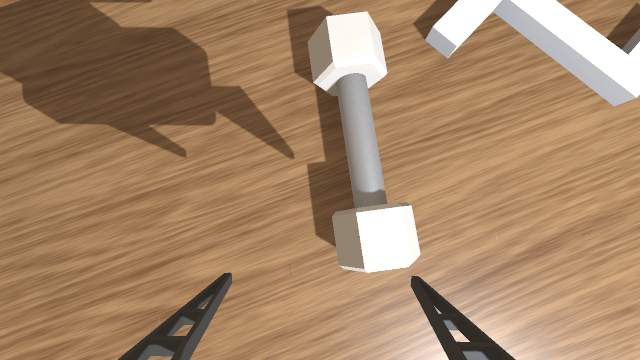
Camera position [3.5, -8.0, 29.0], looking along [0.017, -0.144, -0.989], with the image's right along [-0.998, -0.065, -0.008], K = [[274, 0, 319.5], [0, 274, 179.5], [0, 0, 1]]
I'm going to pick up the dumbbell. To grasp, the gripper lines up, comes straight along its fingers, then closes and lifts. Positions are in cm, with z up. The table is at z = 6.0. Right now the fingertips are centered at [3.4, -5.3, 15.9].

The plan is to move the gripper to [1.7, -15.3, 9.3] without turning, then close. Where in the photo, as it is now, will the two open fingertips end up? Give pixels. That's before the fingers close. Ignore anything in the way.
[297, 122] and [408, 123]

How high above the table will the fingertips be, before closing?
3.3 cm

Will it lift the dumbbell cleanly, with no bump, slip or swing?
No

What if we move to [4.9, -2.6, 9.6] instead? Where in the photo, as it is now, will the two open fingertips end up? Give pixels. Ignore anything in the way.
[236, 298] and [358, 301]

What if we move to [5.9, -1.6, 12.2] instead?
[201, 330] and [345, 332]

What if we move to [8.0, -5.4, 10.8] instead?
[186, 255] and [313, 257]

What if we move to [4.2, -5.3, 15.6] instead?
[217, 275] and [392, 278]

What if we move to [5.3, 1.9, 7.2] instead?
[234, 353] and [346, 355]

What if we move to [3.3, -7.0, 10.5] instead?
[262, 234] and [386, 236]

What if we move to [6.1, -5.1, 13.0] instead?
[200, 269] and [346, 271]
